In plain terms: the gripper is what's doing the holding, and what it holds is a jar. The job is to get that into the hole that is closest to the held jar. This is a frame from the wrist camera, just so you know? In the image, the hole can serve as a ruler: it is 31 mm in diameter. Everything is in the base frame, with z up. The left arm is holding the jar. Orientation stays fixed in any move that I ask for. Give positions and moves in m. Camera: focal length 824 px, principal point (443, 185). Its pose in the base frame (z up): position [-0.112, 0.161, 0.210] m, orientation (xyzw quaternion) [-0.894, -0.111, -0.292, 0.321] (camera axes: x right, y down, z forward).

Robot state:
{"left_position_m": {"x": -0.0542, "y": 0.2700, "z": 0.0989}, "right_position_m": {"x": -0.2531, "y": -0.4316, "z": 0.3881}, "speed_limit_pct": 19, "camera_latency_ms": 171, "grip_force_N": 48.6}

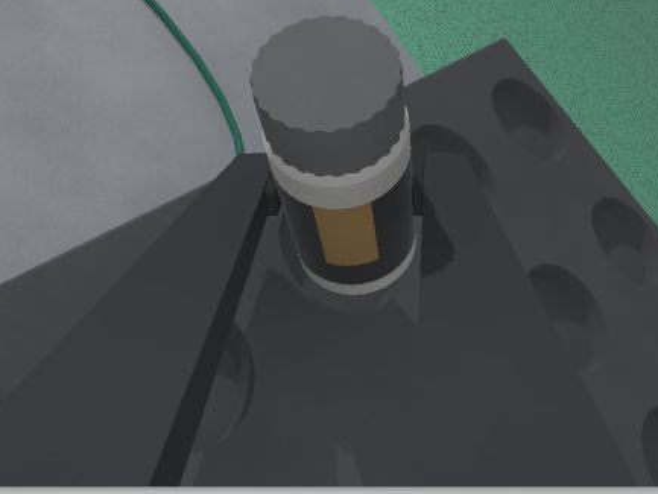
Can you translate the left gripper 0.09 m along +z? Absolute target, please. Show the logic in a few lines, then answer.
Now at {"x": -0.0542, "y": 0.2700, "z": 0.0989}
Move by {"x": 0.0000, "y": 0.0000, "z": 0.0900}
x: -0.0542 + 0.0000 = -0.0542
y: 0.2700 + 0.0000 = 0.2700
z: 0.0989 + 0.0900 = 0.1889
Final answer: {"x": -0.0542, "y": 0.2700, "z": 0.1889}

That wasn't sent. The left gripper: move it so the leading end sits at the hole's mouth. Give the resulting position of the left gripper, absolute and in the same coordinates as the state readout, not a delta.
{"x": -0.0537, "y": 0.2736, "z": 0.0910}
